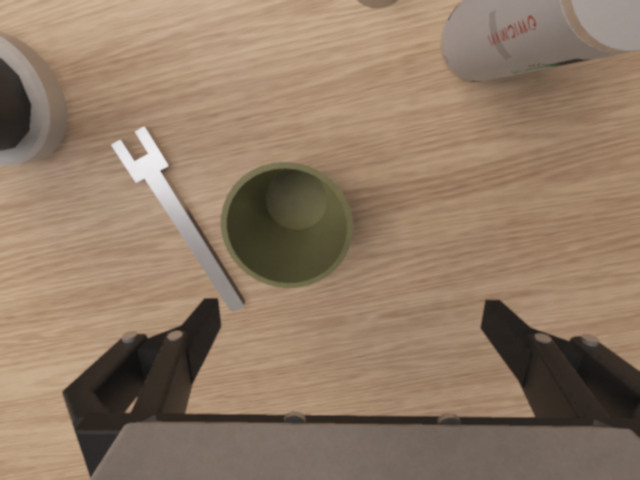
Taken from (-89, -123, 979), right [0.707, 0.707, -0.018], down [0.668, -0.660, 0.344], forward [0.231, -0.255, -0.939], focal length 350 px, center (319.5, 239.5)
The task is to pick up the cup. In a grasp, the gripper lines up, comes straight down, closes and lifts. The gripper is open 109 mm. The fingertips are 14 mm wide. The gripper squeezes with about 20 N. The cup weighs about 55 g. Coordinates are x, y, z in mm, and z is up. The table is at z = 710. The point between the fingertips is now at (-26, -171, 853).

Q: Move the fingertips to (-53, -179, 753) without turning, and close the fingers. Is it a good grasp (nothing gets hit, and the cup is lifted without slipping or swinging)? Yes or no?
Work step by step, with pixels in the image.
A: Open fingertips: (225, 215) and (387, 215)
Their height above the table: 43 mm
Way in: clear.
The fingers overlap it by 31 mm from their tips.
Width at the pads: 77 mm
Once gripped, the pads press on it head-on.
Weight: about 55 g
Center of mass: (292, 211), 2 mm horizontally from the middle of where it's gripped
The pads can hold that.
Answer: Yes

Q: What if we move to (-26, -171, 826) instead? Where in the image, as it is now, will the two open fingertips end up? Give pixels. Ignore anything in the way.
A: (235, 283) and (459, 284)
